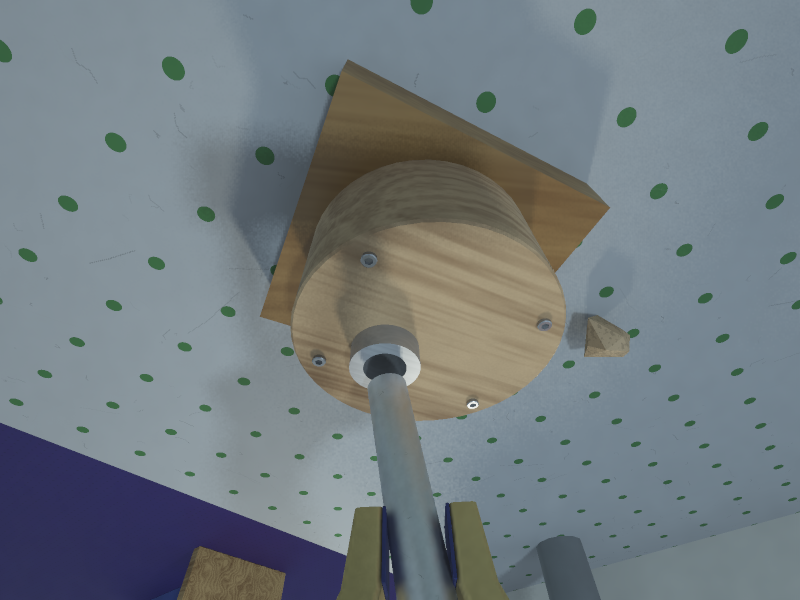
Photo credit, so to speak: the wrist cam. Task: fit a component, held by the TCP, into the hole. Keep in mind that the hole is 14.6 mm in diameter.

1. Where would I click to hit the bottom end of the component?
[386, 383]
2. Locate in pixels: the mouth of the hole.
[384, 368]
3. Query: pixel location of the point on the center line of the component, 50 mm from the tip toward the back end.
[416, 544]
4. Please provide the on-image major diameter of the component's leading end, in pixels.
31 px
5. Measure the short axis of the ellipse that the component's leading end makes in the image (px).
20 px
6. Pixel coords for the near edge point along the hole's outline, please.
[385, 353]
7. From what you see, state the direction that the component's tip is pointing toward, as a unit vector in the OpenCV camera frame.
[-0.19, -0.60, 0.78]
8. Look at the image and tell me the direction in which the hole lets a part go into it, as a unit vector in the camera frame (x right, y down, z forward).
[-0.04, -0.62, 0.78]
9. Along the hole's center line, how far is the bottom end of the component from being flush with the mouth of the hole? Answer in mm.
2.9 mm
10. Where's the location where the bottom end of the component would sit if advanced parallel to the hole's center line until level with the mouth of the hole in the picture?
[386, 377]
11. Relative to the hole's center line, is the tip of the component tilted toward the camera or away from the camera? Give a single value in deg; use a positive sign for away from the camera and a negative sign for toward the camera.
1
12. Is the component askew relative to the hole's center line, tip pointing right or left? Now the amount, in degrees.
left, 9°
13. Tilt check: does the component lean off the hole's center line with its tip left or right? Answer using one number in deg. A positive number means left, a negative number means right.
9
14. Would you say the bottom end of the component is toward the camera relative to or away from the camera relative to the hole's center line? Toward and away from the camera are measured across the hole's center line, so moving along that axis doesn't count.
away
